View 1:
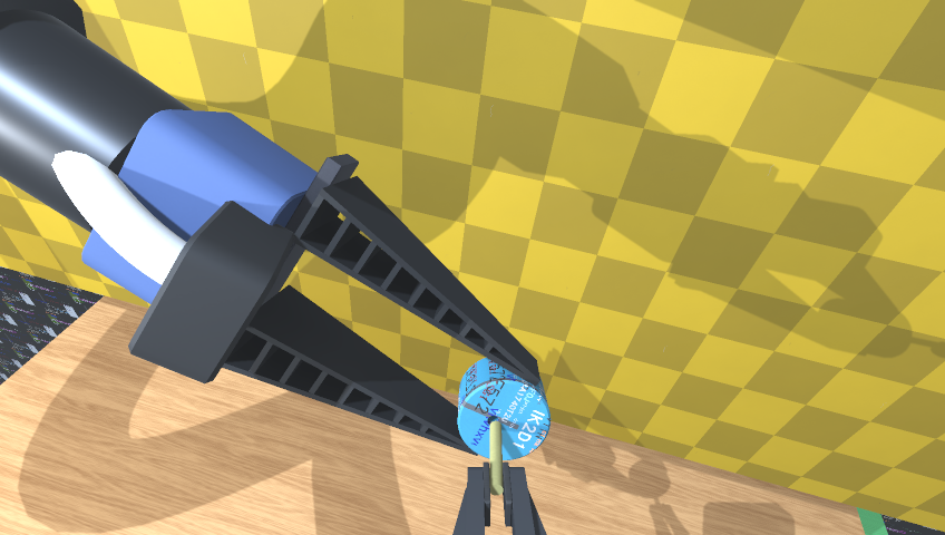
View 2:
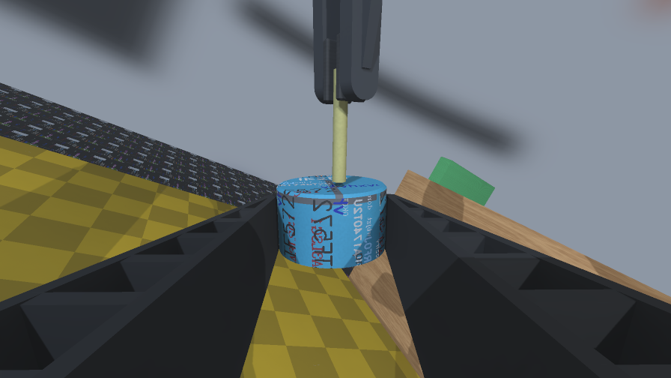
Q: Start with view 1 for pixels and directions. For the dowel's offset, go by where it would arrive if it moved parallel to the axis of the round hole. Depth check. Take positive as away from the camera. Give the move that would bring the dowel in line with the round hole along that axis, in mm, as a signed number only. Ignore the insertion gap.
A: -1.4

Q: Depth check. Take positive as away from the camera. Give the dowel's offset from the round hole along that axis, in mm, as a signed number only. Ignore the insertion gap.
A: +1.4

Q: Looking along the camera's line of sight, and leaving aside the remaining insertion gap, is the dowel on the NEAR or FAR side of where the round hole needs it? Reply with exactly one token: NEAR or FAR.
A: FAR

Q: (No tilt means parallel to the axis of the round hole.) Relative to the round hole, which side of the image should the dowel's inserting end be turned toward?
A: Left

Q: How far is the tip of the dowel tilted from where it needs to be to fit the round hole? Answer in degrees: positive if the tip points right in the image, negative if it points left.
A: +2.3°

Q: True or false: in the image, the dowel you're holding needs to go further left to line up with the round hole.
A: True
